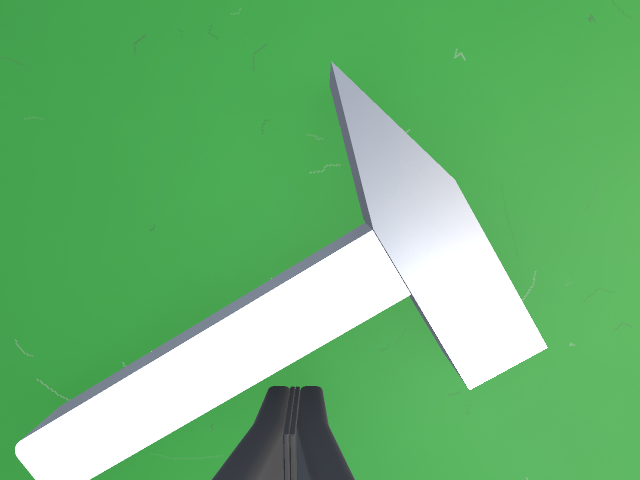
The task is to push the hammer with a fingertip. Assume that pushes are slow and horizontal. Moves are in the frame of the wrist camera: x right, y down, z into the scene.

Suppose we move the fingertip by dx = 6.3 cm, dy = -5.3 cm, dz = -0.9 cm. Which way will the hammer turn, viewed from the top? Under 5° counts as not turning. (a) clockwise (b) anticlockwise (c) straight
b
